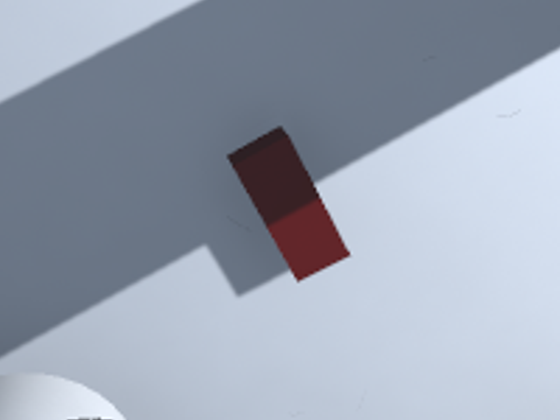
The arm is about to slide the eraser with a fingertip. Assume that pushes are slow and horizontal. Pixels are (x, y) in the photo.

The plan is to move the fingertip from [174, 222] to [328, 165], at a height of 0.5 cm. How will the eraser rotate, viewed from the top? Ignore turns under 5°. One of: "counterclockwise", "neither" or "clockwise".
clockwise
